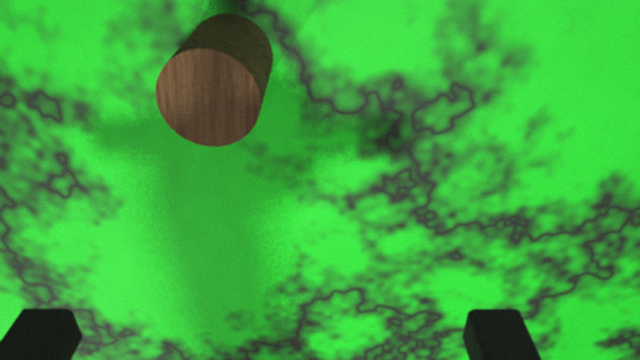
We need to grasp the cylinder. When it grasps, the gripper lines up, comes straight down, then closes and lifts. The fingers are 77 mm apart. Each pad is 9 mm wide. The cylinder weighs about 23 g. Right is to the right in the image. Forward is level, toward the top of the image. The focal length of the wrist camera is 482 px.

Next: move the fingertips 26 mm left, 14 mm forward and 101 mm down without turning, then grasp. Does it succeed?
Yes

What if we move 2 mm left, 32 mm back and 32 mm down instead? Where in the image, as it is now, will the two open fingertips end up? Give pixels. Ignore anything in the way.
[148, 316] and [413, 316]
